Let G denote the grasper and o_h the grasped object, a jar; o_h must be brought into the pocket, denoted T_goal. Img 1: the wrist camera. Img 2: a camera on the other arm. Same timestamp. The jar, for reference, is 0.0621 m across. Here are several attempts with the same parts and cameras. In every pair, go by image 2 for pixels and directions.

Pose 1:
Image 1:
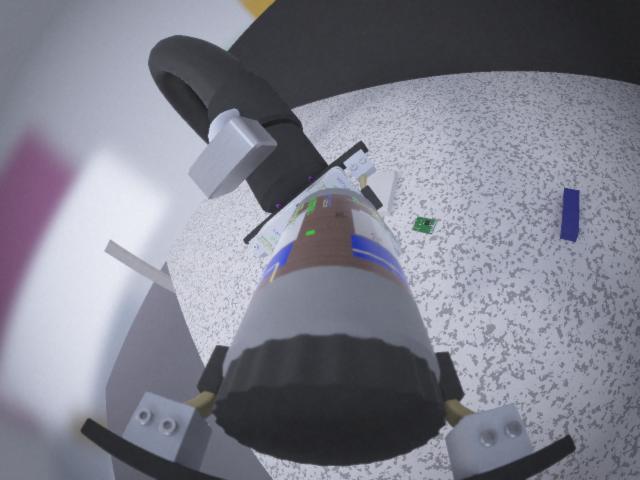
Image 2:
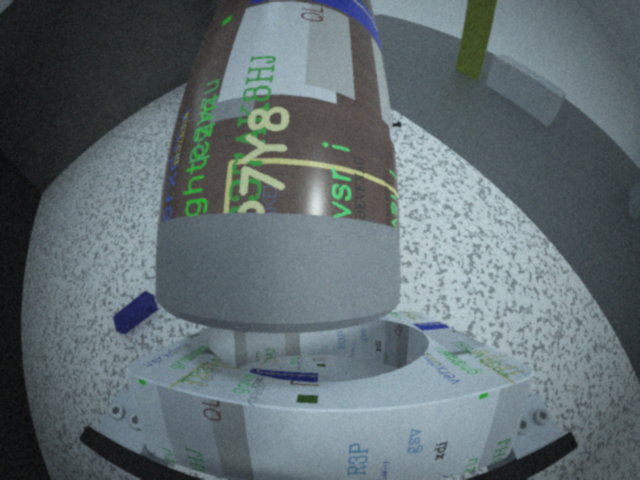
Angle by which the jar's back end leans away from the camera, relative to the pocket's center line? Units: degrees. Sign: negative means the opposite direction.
0
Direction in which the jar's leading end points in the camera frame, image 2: [-0.01, 0.99, -0.11]

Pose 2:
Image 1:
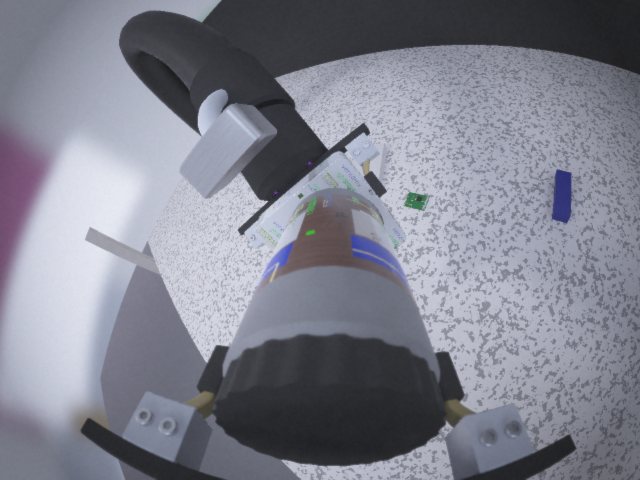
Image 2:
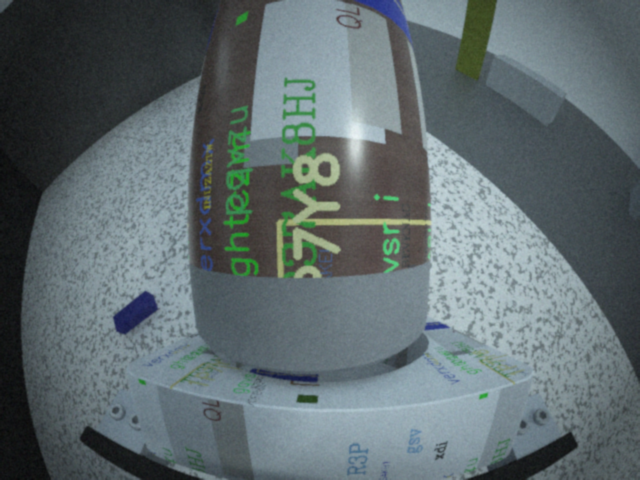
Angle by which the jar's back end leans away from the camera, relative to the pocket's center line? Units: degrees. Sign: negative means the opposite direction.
-9
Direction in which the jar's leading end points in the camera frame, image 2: [0.01, 1.00, 0.04]
